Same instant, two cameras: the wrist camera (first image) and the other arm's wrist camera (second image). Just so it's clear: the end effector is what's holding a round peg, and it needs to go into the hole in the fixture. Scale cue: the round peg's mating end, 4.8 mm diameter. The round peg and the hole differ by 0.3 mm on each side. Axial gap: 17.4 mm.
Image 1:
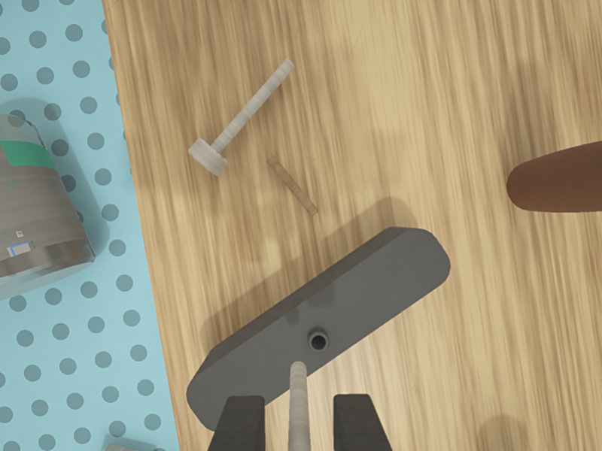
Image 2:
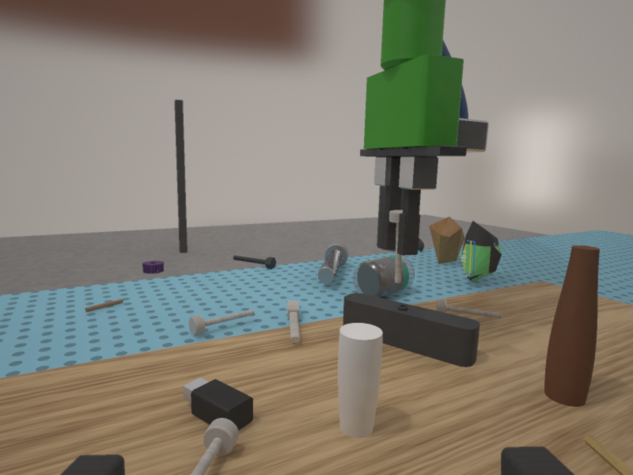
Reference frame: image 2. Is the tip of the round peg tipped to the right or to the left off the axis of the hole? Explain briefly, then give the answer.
Tip at [397, 282]
50 mm back along its center line: [399, 219]
If it were straight, that would be at [401, 218]
The difference has a component of 2.2 px to the left
At about 1.33 px/mm, that's 2.2 / 1.33 = 1.7 mm
Its rear end leans asin(1.7 / 50) = 2° that way, so its tip points to the right
Final answer: right
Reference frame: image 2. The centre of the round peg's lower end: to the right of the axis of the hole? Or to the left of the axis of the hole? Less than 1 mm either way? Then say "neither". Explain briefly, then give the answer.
Tip at [397, 282], hole at [403, 306]
Gap along the axis ≈ 17.4 mm
Pushed straight in, it lands at [396, 303]
Its miss has a component of 6.6 px to the left
Scale that way ≈ 1.3 px/mm
Offset = 6.6 / 1.3 = 5.1 mm
Final answer: left
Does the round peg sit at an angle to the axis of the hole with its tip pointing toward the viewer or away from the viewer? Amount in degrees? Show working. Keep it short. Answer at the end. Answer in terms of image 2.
If it were straight, the round peg would be seen about 74° from end-on
It's seen about 73° from end-on
Its rear end leans 74 - 73 = 1° toward the viewer, so its tip points away from the viewer
Final answer: 1° away
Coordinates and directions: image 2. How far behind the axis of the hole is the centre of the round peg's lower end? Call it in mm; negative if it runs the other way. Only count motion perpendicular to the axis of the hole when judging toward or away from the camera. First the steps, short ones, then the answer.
Image 2: tip at [397, 282], hole at [403, 306]
Image 1: tip at [298, 369], hole at [318, 342]
Let g be the gap along the axis, d the offset away from image 2's camera, and s the offset to the right in image 2
s ≈ -5.0 mm
In image 2 it looks 18.2 mm out along the axis: 0.95 g + 0.32 d = 18.2
In image 1 it looks -7.4 mm across the axis (right is positive): -0.75 d + 0.66 s = -7.4
Solving: g = 17.3 mm, d = 5.5 mm
Final answer: +5.5
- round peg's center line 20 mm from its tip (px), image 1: [298, 409]
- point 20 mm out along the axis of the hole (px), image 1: [323, 368]
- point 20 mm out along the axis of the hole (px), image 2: [404, 281]
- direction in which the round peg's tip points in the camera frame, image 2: [0.01, 0.98, 0.19]
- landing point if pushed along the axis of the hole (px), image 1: [298, 346]
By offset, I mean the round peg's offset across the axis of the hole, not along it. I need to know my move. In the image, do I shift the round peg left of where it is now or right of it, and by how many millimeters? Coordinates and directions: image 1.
Right of it, 7.4 mm
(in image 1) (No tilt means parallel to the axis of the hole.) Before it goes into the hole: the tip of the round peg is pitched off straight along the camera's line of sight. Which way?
Toward the lens
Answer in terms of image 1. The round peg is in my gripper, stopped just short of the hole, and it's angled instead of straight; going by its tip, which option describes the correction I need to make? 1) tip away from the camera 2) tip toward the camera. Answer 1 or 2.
1
